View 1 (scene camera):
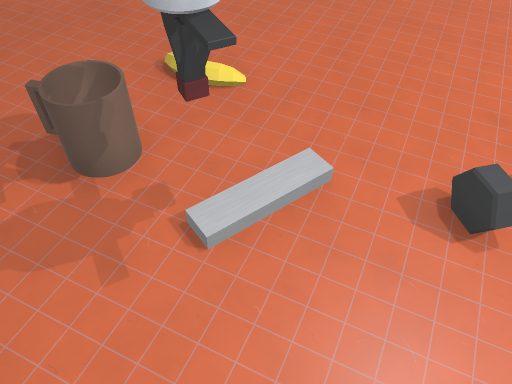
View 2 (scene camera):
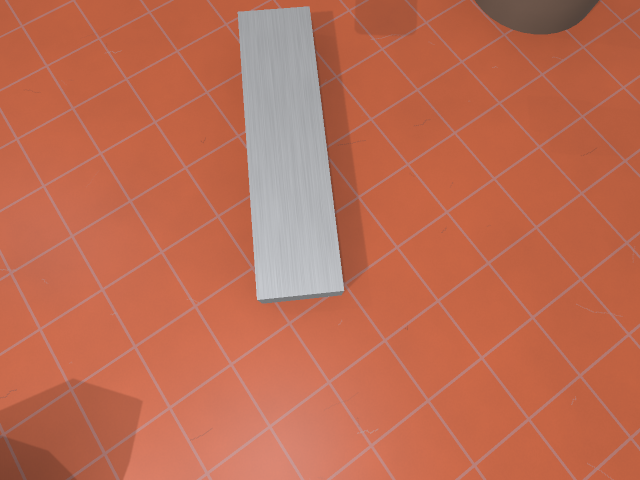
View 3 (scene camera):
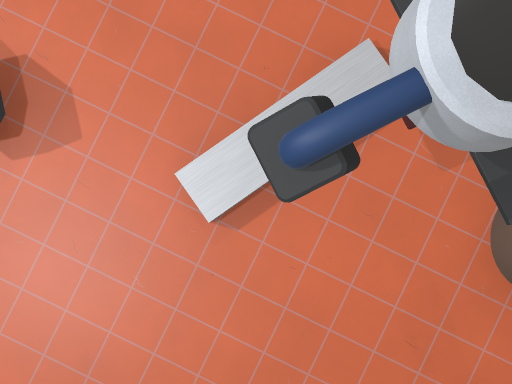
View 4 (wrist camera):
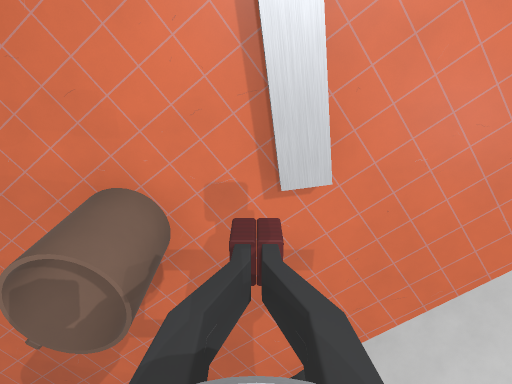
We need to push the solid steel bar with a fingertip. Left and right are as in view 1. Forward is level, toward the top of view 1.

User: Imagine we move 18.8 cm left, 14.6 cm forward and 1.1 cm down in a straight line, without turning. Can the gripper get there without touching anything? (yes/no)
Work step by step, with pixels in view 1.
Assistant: Path of the gripper's tip: (193, 92) to (40, 23)
Height above the table: 14.0 cm to 12.9 cm
Nothing is in the way.
Answer: yes
